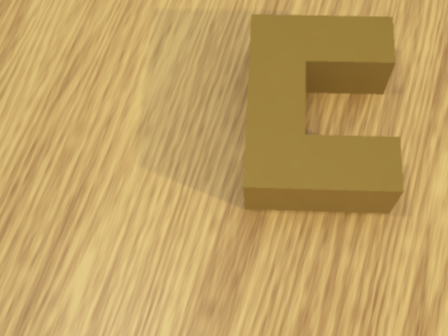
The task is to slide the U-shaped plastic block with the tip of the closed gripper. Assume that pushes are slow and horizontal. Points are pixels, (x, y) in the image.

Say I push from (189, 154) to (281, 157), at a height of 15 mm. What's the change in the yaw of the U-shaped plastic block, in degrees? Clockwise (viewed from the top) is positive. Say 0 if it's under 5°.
-19

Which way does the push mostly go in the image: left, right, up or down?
right
